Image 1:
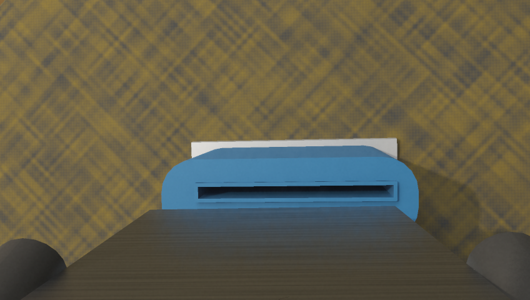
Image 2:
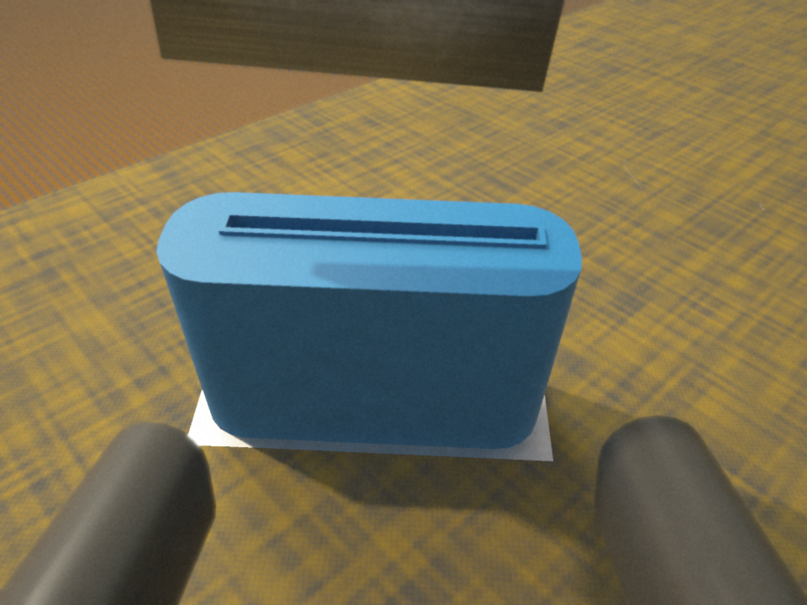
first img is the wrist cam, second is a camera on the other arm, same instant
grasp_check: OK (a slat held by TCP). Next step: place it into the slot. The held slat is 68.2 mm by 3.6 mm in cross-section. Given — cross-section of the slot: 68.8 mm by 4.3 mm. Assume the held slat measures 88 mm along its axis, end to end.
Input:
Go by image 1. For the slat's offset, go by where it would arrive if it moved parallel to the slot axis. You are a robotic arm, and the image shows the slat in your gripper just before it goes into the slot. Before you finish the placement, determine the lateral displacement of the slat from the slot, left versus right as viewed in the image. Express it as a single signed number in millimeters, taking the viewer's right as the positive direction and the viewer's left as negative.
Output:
-5.1 mm

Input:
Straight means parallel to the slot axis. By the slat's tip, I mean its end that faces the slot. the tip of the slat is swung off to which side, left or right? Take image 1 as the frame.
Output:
left

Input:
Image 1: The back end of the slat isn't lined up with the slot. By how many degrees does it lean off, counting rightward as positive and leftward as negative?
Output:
+3°
